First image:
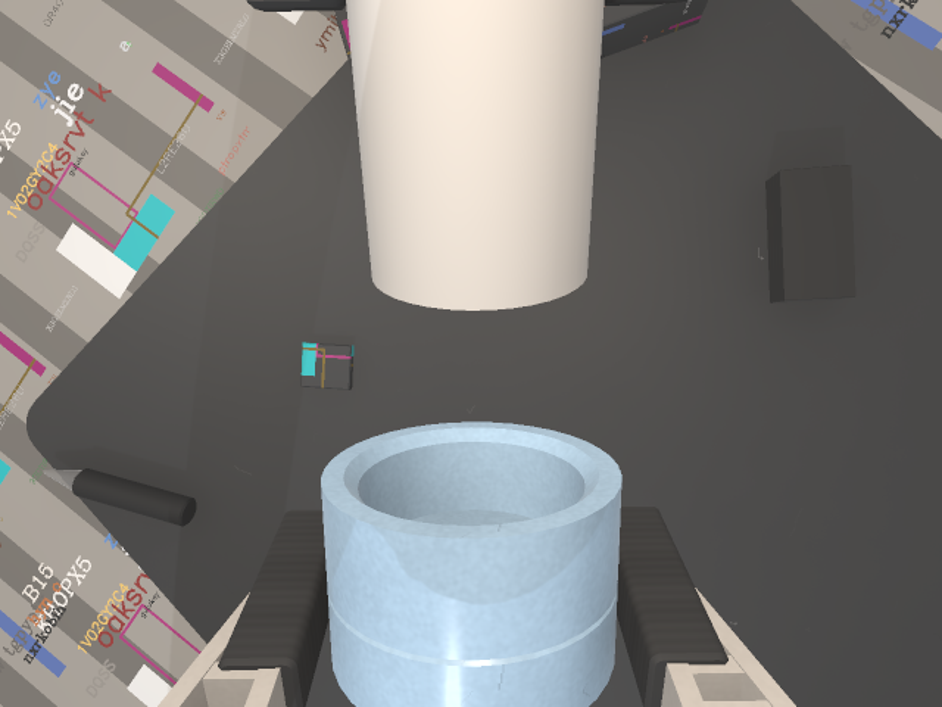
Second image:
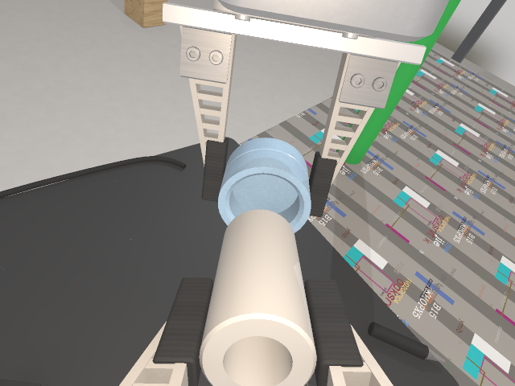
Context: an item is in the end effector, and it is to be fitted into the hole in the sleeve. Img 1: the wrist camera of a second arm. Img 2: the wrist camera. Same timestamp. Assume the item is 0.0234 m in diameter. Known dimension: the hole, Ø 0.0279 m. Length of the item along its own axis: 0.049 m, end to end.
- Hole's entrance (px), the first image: (471, 467)
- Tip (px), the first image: (479, 269)
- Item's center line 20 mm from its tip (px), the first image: (476, 69)
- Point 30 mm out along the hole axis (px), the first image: (468, 219)
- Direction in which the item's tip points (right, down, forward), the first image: [0.02, 0.90, 0.44]
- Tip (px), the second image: (259, 242)
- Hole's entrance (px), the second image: (264, 206)
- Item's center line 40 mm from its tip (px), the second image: (258, 331)
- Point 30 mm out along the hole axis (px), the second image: (259, 263)
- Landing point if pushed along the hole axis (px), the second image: (263, 197)
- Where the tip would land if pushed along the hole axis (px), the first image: (480, 481)
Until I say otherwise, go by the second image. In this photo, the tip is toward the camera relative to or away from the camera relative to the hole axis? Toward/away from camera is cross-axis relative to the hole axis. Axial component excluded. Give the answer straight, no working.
Toward
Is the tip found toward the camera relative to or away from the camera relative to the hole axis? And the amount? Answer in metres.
Toward, 0.0045 m
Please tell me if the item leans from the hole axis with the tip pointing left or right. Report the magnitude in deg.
Left, 2.0°
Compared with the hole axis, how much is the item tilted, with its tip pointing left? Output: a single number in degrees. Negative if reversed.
2.0
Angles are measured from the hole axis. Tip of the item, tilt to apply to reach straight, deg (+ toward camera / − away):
14.4°
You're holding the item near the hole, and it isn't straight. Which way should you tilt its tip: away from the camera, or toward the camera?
toward
